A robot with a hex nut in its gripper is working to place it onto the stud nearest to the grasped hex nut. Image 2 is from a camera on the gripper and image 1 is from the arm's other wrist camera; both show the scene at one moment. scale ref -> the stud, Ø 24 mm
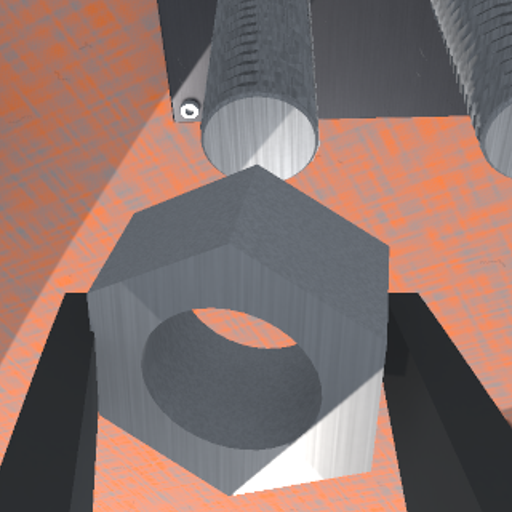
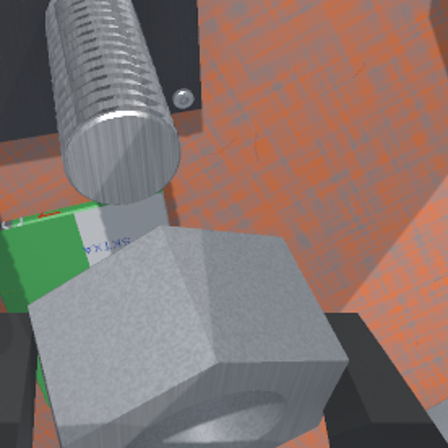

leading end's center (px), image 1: [254, 287]
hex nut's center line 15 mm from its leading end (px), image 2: [190, 398]
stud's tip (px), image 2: [123, 162]

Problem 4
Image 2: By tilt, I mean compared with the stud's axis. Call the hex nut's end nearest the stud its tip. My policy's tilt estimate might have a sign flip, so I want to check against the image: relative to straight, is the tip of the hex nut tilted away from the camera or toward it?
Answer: The tip is tilted toward the camera.
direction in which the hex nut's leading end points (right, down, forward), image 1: [0.28, -0.43, 0.86]
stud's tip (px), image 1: [258, 142]
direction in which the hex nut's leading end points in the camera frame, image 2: [-0.28, -0.71, 0.65]
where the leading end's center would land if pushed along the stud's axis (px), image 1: [259, 142]
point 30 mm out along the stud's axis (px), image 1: [255, 256]

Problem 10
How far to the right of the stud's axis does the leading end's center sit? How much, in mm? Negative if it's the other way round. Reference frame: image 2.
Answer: 0
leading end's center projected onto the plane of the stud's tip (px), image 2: [123, 162]
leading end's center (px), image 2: [156, 307]
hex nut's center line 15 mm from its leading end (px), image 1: [236, 353]

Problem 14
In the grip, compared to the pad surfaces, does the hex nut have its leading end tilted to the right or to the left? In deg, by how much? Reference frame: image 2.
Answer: left, 16°
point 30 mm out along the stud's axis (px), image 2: [149, 276]
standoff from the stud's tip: 36 mm
